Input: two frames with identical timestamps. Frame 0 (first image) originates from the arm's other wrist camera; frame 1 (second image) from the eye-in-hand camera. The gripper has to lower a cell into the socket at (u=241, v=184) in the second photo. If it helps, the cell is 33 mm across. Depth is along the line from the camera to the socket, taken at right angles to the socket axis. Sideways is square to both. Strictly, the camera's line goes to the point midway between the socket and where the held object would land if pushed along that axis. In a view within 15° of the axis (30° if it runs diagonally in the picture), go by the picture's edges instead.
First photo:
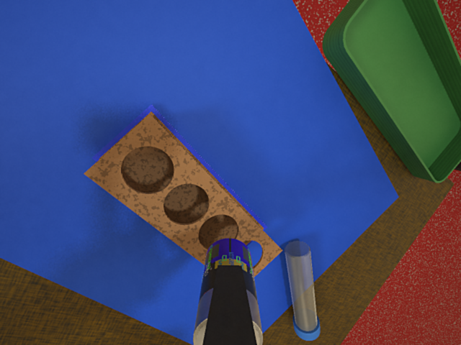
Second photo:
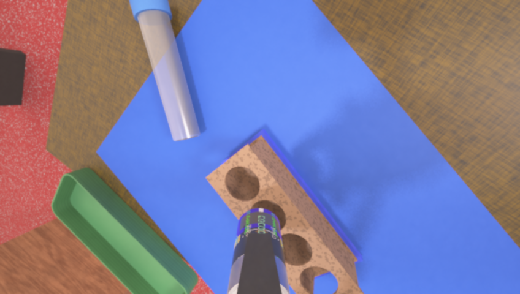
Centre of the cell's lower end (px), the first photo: [228, 257]
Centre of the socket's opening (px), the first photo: [245, 256]
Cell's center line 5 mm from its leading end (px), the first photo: [228, 262]
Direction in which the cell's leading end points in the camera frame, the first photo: [0.00, -0.28, 0.96]
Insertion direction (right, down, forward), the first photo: [-0.30, -0.29, 0.91]
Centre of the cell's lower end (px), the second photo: [258, 226]
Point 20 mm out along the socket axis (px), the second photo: [232, 194]
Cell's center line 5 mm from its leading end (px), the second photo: [258, 230]
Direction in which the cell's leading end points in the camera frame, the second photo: [0.00, -0.28, 0.96]
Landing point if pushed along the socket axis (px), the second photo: [266, 210]
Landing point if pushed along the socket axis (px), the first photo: [220, 239]

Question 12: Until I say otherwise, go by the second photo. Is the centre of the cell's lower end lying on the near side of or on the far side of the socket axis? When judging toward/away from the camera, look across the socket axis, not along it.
Far side

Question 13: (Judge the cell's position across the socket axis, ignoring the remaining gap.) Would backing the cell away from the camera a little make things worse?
Yes
